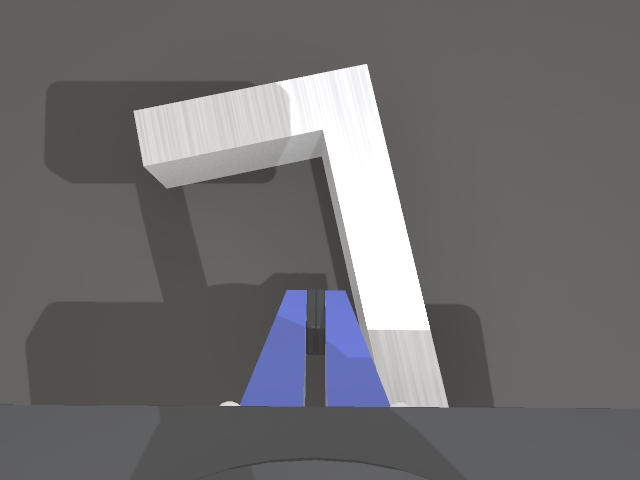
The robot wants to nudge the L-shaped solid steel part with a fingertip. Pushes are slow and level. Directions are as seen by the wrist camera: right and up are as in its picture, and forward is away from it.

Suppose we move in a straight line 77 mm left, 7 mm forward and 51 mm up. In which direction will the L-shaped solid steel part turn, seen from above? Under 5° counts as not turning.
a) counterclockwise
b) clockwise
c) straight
c
